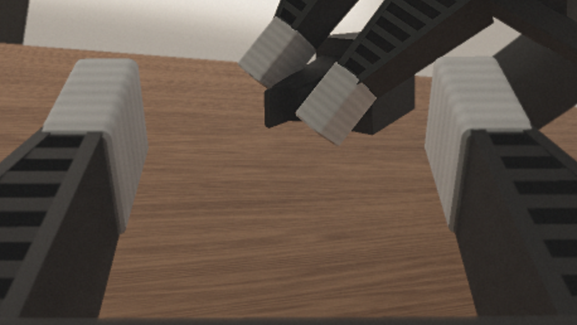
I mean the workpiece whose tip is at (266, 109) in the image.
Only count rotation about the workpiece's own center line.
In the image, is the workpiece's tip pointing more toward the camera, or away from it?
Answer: toward
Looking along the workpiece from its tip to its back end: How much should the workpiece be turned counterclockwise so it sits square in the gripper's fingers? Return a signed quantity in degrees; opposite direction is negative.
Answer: -29
